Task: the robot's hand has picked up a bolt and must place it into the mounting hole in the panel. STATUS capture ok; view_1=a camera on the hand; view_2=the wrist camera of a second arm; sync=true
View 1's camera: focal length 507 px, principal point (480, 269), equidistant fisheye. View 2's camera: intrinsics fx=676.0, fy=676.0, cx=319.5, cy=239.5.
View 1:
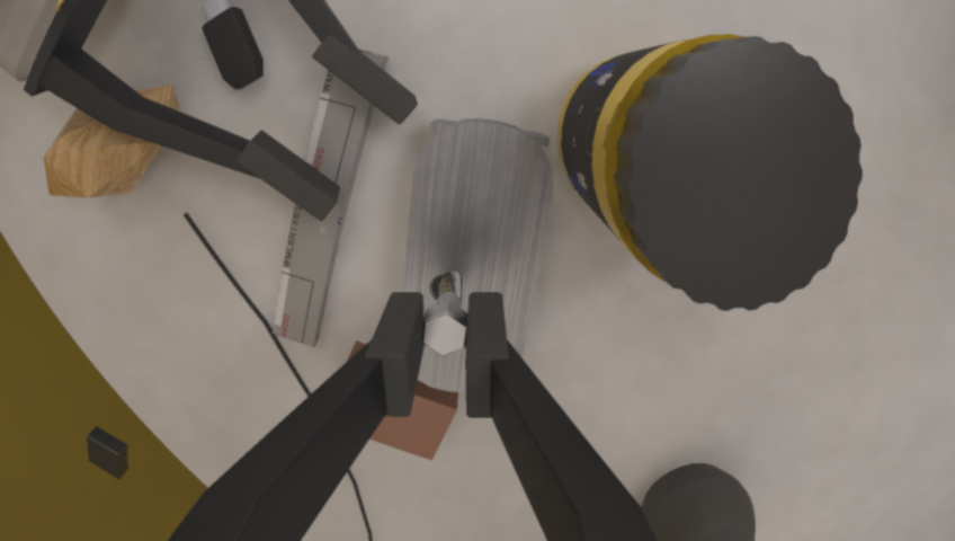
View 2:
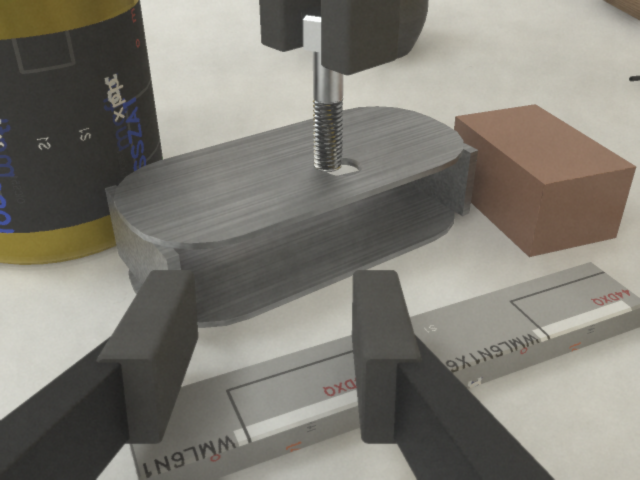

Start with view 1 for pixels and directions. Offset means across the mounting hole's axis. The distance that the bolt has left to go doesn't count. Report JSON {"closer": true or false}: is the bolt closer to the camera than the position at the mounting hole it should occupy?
{"closer": true}
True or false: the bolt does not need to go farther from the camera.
False
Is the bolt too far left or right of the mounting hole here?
right
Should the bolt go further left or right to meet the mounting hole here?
left
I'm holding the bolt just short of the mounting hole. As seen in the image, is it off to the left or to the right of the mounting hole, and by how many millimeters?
To the right, 2.4 mm
